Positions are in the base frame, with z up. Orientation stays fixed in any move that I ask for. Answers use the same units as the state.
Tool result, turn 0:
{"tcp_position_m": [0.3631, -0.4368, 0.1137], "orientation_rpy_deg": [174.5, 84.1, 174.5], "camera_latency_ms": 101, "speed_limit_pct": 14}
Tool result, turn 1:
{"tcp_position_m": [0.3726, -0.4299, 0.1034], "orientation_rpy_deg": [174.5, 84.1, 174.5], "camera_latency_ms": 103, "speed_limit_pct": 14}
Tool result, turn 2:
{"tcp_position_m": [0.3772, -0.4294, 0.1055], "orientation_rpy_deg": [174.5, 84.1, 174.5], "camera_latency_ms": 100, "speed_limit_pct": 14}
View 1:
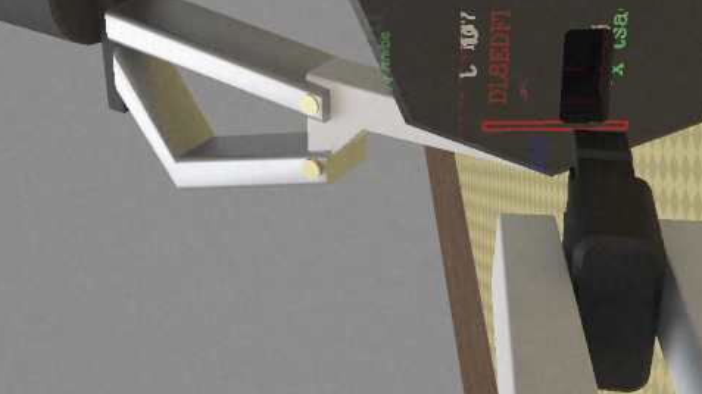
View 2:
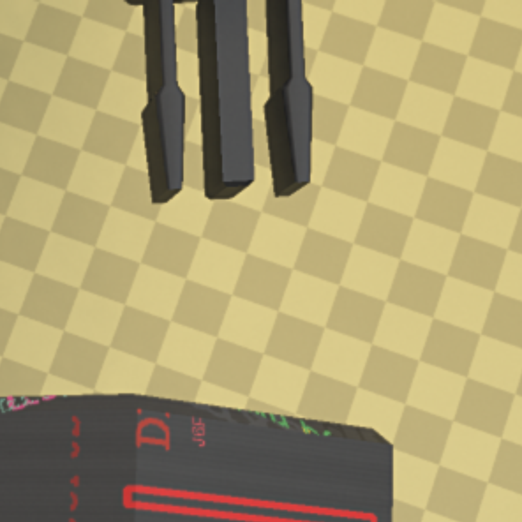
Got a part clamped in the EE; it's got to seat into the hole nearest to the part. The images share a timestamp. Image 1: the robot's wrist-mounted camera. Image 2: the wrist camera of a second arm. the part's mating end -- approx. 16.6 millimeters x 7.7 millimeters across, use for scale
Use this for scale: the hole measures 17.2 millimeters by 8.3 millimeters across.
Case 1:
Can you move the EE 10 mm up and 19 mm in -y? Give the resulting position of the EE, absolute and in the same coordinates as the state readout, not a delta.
[0.3772, -0.4484, 0.1155]
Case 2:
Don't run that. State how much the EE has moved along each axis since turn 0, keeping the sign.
[0.0141, 0.0074, -0.0082]
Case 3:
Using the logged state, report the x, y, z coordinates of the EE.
[0.3772, -0.4294, 0.1055]
